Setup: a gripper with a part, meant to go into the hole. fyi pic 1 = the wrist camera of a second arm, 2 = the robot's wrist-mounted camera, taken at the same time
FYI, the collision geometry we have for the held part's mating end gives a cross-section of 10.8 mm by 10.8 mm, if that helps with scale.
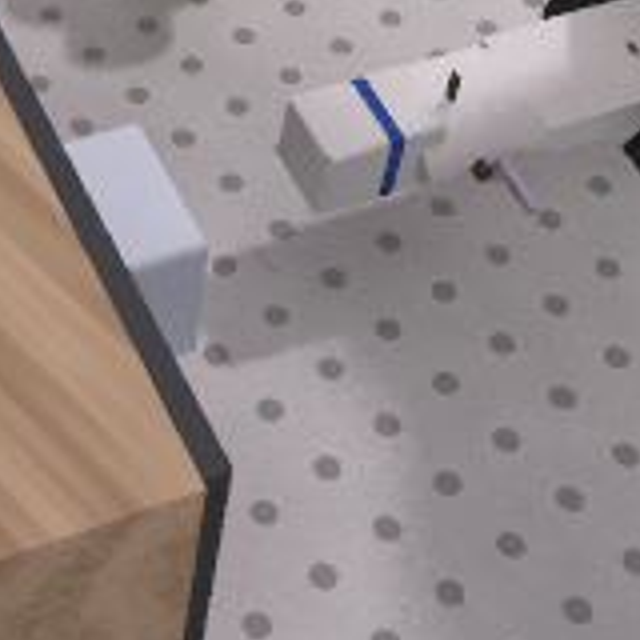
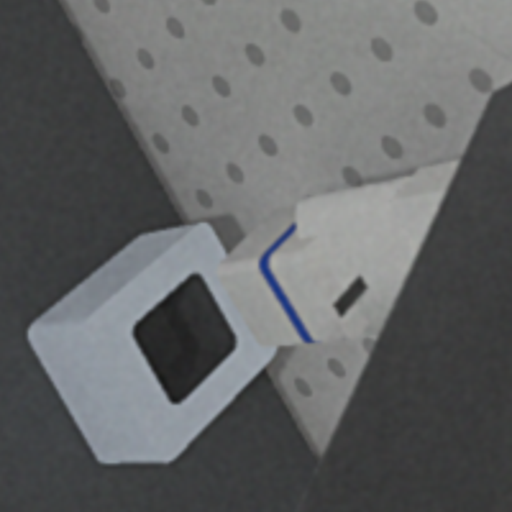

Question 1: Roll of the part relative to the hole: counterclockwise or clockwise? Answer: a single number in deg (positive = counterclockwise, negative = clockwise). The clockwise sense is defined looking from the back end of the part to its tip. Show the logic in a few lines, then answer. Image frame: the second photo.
Across its tip, its midline runs from (245, 238) to (292, 315)
Matched to the hole, that would run from (246, 237) to (291, 316)
So it's rolled about 2° counterclockwise
=> 2

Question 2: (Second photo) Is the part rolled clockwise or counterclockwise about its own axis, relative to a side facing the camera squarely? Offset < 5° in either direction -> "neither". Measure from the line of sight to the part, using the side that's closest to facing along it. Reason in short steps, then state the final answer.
Across its tip, its midline runs from (245, 238) to (292, 315)
Square to the camera, that would run from (266, 228) to (271, 327)
So it's rolled about 33° counterclockwise
=> counterclockwise

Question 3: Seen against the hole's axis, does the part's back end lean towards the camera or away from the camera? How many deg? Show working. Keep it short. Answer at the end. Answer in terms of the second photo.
Tip at (269, 277)
20 mm back along its center line: (388, 259)
If it were straight, that would be at (388, 258)
The difference has a component of 0.1 px away from the camera
At about 7.56 px/mm, that's 0.1 / 7.56 = 0.0 mm
Its back end leans asin(0.0 / 20) = 0° that way
=> 0°

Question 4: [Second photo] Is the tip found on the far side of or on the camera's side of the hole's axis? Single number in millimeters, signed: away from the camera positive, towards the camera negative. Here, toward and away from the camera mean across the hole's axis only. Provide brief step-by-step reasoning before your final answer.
The second photo: tip at (269, 277), hole at (186, 337)
The first photo: tip at (302, 157), hole at (165, 237)
Let g be the gap along the axis, d the offset away from the second photo's camera, and s the offset downward in the second photo
s ≈ -5.2 mm
In the second photo it looks 8.7 mm out along the axis: 0.54 g + 0.84 d + 0.02 s = 8.7
In the first photo it looks 18.1 mm out along the axis: 0.95 g - 0.12 d + 0.28 s = 18.1
Solving: g = 20.3 mm, d = -2.5 mm
=> -2.5
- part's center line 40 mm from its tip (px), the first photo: (593, 71)
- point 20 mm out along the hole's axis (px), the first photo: (324, 189)
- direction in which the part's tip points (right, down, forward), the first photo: [-0.93, 0.25, -0.26]
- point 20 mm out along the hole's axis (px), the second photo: (288, 325)
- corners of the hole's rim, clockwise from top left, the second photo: (127, 329), (197, 267), (241, 344), (174, 410)
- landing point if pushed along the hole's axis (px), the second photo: (167, 292)
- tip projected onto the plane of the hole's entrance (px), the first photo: (144, 204)
